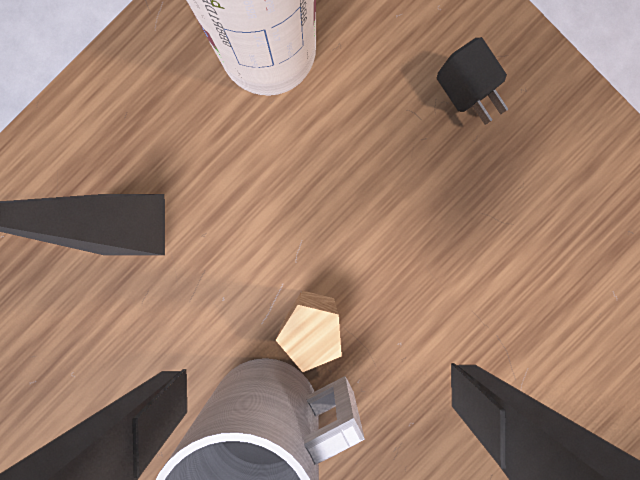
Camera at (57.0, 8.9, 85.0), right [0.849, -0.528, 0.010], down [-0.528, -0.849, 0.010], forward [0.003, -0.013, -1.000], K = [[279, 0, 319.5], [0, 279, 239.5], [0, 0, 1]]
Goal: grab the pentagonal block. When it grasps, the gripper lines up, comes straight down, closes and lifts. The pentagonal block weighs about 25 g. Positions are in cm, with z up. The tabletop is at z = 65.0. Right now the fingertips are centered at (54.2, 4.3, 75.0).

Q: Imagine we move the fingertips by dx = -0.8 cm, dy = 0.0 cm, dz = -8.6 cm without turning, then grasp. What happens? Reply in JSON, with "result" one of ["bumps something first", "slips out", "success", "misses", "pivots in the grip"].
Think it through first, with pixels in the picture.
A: Open fingertips: (237, 325) and (379, 322)
Their height above the table: 1.4 cm
Way in: clear.
The fingers overlap it by 2.8 cm from their tips.
Width at the pads: 3.6 cm
Once gripped, the pads press on it head-on.
Weight: about 25 g
Center of mass: (312, 325), 0.2 cm horizontally from the middle of where it's gripped
The pads can hold that.
Answer: {"result": "success"}

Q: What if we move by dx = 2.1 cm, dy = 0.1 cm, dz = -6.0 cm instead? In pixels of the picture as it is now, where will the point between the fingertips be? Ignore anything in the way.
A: (348, 309)

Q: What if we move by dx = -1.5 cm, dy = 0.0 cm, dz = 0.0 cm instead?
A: (283, 410)

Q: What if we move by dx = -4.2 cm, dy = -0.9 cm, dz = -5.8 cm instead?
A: (265, 384)

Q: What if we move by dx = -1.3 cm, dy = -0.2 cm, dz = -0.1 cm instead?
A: (290, 409)

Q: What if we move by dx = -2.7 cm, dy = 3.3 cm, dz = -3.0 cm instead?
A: (232, 323)

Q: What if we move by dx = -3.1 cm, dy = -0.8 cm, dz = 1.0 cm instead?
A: (253, 473)

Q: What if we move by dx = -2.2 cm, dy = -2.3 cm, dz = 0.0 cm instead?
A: (301, 471)
